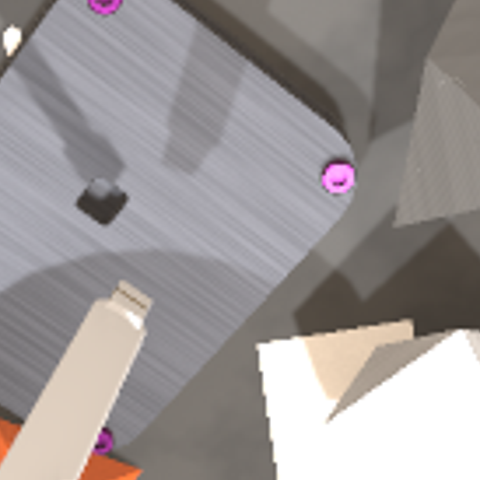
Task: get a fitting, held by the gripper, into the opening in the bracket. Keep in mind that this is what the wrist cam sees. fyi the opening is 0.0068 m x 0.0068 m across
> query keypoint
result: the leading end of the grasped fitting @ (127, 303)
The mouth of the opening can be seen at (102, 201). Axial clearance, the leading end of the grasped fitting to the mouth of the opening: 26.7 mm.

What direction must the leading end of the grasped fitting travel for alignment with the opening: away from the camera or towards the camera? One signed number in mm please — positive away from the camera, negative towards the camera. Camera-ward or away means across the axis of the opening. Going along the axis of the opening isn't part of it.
-5.7
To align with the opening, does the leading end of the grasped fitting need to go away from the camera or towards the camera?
towards
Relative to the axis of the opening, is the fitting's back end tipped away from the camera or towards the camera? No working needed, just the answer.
towards
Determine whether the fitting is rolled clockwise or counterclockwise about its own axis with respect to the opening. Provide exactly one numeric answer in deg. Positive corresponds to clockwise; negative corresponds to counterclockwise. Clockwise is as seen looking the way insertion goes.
-5
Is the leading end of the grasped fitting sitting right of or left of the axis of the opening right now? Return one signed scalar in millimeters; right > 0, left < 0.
5.2
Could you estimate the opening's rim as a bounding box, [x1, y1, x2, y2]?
[74, 174, 129, 227]
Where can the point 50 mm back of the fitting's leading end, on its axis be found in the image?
(55, 443)
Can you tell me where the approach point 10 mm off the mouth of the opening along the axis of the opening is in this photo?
(100, 225)
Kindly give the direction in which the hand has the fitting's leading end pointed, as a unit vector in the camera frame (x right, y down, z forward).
[0.23, -0.47, 0.85]
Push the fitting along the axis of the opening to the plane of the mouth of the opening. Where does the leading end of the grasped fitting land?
(130, 233)
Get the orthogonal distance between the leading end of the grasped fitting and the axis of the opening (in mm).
7.7 mm
